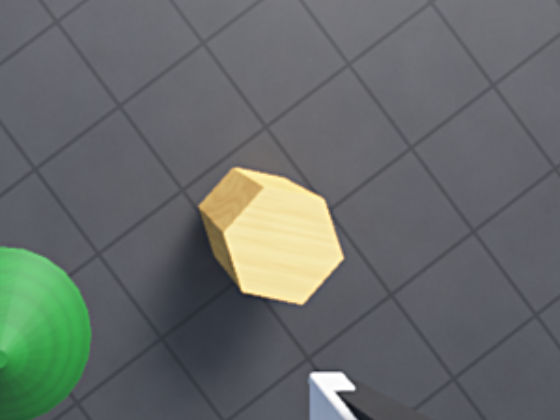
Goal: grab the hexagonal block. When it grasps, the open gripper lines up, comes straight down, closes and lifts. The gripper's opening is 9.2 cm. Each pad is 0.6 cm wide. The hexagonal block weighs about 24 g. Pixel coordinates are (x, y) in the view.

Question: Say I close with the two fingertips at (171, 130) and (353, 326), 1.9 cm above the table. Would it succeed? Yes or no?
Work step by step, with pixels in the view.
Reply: Way in: clear.
The fingers overlap it by 2.3 cm from their tips.
Width at the pads: 3.3 cm
Once gripped, the pads press on it about 5° from head-on.
Weight: about 24 g
Center of mass: (264, 230), 0.1 cm horizontally from the middle of where it's gripped
The pads can hold that.
Answer: Yes
